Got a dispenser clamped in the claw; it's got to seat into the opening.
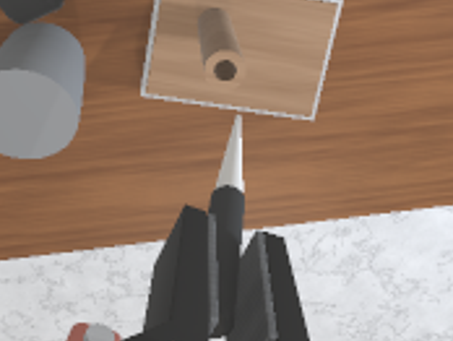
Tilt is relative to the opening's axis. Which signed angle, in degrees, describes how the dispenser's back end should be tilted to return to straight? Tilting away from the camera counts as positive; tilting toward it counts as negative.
-2.8°
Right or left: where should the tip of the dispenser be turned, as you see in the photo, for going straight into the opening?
left
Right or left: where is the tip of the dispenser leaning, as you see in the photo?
right
